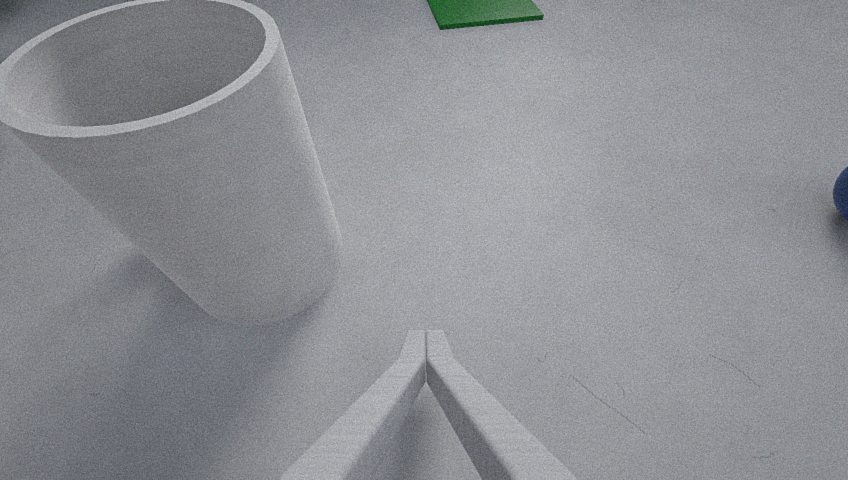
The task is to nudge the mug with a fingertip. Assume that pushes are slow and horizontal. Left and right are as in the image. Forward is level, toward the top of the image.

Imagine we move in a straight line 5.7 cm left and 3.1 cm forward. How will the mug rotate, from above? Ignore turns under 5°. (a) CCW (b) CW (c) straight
c
